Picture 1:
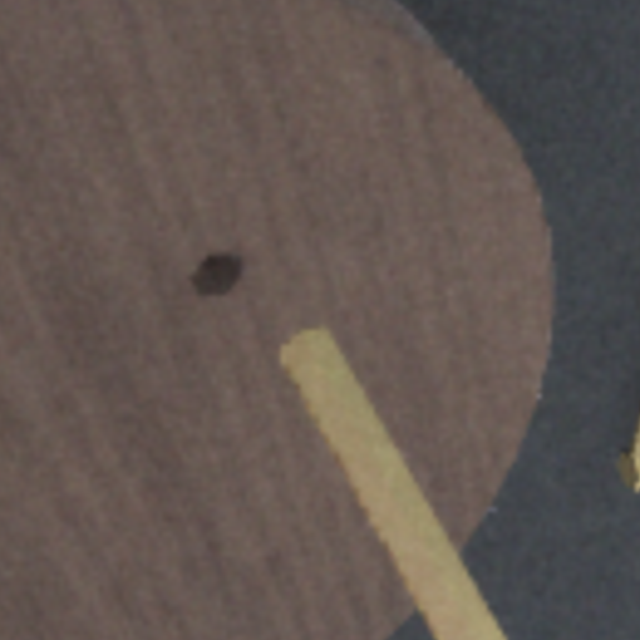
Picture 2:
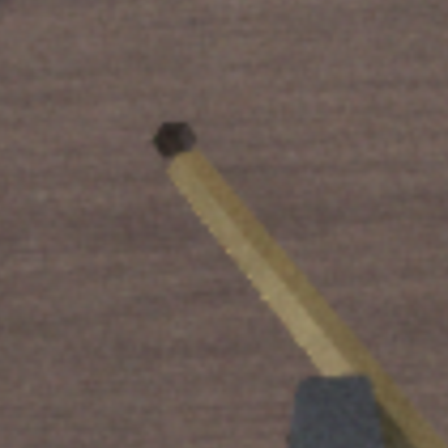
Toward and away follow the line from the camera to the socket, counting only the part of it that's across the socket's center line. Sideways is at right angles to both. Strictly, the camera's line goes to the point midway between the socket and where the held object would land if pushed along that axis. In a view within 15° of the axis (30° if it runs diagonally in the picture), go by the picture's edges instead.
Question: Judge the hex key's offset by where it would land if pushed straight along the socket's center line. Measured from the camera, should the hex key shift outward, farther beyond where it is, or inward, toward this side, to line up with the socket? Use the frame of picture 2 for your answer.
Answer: Outward

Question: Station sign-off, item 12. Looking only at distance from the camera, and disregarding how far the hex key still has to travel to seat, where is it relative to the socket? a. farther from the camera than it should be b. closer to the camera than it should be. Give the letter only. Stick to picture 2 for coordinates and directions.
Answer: b

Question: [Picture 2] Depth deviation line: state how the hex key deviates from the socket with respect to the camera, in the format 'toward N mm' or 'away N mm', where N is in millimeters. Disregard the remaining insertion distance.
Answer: toward 2 mm

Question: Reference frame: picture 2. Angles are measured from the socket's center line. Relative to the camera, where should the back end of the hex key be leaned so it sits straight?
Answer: Toward the camera

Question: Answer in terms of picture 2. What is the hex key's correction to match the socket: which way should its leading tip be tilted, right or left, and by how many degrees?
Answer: Right, 15 degrees

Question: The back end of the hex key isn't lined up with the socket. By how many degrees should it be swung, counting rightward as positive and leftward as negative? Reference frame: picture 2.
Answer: -15°
